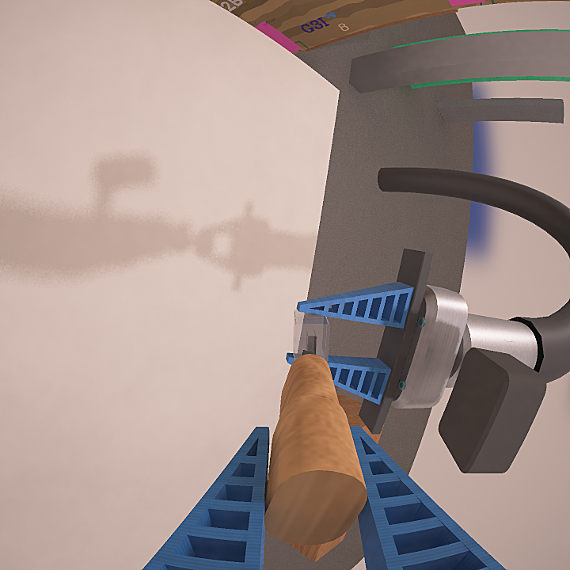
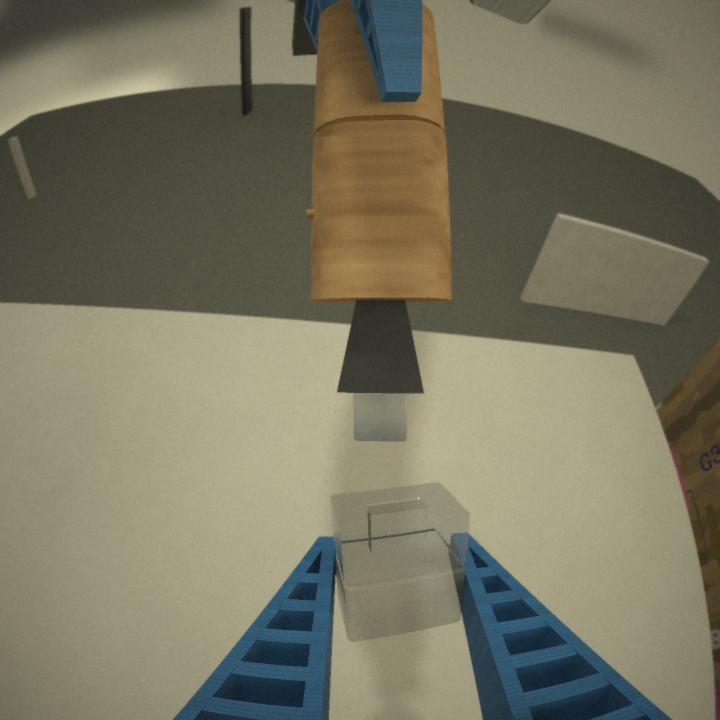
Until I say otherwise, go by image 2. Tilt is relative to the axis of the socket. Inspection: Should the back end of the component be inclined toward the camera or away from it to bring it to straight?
The back end should be inclined 2° toward the camera.
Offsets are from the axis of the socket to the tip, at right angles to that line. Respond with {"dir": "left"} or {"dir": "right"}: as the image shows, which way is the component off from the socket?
{"dir": "left"}
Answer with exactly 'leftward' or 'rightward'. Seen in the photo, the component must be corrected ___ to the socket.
rightward
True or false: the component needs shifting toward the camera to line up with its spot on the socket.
True
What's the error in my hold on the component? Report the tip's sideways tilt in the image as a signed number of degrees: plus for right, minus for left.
-2°
